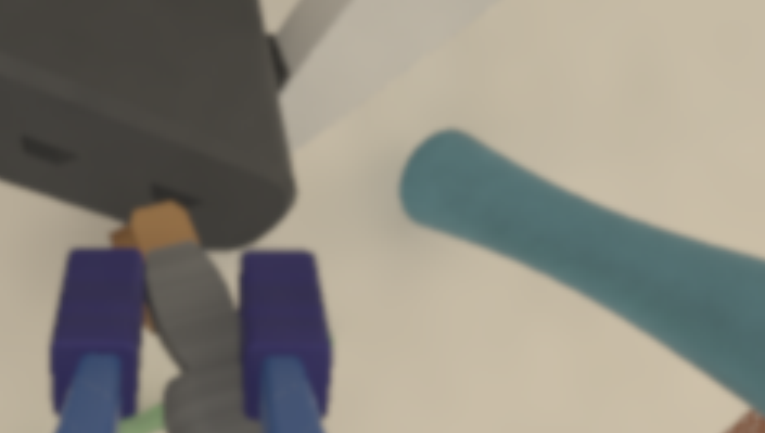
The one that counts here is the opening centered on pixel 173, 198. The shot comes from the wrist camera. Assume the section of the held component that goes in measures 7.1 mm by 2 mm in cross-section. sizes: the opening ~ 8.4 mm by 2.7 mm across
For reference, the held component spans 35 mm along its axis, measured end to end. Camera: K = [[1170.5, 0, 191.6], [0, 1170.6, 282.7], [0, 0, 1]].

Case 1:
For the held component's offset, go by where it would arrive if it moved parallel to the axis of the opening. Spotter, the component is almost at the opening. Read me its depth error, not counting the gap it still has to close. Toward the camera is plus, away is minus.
+6.4 mm
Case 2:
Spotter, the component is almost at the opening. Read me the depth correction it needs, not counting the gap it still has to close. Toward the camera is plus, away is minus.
-6.4 mm
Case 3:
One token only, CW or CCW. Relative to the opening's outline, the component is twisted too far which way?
CCW
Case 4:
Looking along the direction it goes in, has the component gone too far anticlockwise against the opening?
Yes
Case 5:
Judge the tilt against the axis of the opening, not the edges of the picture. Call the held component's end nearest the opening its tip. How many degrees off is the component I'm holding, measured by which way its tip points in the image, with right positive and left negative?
-14°
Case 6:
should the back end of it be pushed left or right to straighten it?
left
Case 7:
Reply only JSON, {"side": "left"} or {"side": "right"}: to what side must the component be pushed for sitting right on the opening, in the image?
{"side": "right"}
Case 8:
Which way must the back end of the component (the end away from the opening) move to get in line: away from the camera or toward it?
Toward it
